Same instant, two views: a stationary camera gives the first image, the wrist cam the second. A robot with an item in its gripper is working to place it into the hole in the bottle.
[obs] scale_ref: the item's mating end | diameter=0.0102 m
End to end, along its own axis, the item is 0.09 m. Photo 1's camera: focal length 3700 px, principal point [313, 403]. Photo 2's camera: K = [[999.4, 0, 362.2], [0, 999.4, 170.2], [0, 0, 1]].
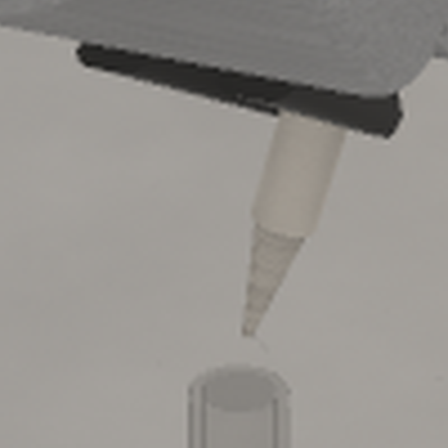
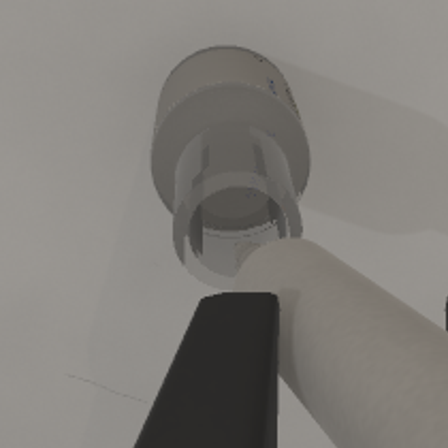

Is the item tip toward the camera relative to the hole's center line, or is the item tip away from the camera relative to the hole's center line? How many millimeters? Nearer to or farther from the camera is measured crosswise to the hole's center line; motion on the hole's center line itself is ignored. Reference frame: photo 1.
Away, 1.7 mm
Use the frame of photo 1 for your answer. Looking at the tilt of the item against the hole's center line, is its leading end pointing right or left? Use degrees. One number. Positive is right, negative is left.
-15.0
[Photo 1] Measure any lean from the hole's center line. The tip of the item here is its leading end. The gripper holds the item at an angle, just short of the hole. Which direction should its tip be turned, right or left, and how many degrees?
Right, 15.0 degrees
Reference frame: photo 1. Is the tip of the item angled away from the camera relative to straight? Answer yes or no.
no
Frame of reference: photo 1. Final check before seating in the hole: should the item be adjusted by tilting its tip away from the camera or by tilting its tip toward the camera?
It should be adjusted by tilting its tip 1.9° away from the camera.
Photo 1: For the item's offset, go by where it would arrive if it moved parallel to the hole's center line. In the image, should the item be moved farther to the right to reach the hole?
No
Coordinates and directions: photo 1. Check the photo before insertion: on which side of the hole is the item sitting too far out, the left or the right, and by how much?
The right, 1.4 mm
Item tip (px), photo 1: [247, 335]
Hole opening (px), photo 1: [239, 391]
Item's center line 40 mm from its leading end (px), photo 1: [305, 149]
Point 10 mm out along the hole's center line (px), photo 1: [239, 346]
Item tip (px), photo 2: [240, 249]
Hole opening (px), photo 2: [238, 232]
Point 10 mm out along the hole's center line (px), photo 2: [240, 260]
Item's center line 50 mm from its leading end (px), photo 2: [360, 360]
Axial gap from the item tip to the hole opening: 11.4 mm
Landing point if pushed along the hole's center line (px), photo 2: [237, 218]
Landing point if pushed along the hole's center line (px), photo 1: [246, 386]
